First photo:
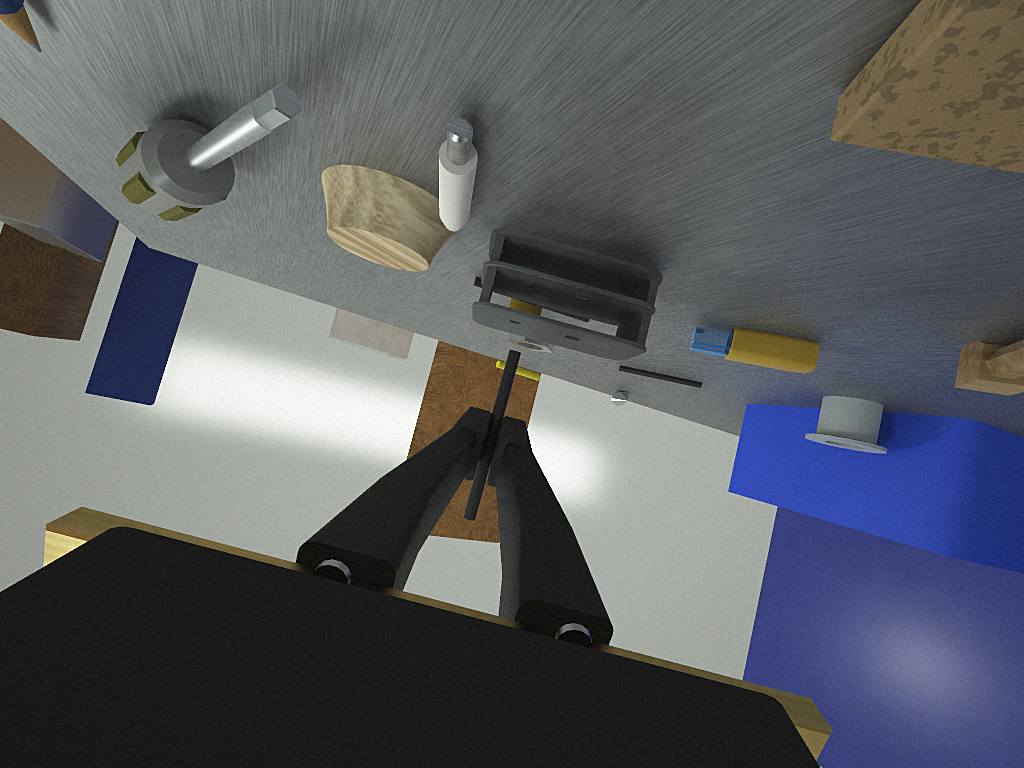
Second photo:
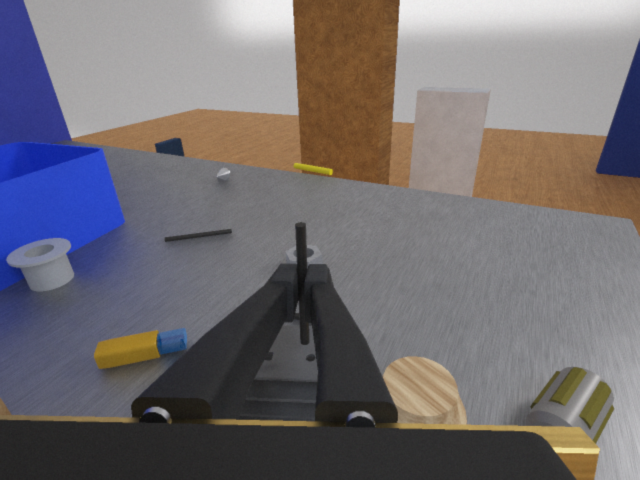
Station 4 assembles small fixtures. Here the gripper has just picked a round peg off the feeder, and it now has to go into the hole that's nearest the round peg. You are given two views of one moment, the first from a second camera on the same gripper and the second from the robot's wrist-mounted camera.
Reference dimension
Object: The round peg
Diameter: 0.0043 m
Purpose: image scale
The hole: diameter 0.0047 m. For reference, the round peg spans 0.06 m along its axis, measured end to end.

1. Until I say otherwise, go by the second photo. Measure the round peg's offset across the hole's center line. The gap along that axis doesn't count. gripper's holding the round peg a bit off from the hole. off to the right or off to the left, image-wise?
to the left
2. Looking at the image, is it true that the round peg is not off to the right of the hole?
Yes
